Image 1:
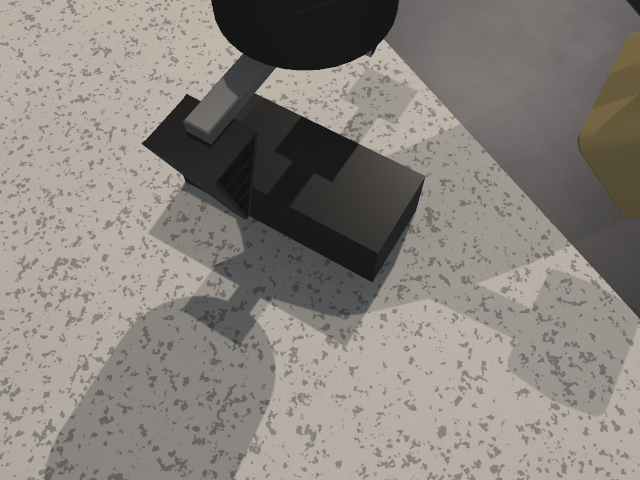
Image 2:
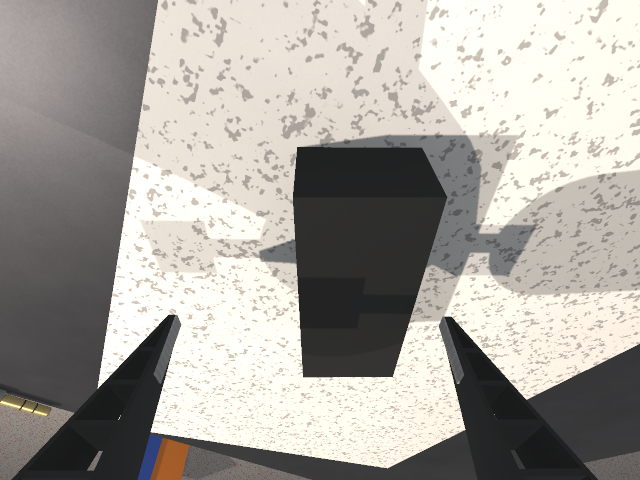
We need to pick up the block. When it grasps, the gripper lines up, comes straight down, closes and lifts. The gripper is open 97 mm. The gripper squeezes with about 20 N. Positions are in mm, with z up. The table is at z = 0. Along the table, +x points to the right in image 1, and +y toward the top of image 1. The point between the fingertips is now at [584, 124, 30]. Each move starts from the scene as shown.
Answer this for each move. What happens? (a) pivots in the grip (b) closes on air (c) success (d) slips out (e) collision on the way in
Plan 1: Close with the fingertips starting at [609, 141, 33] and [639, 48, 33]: b
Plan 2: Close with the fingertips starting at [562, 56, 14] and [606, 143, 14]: c
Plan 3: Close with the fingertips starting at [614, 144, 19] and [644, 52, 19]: d
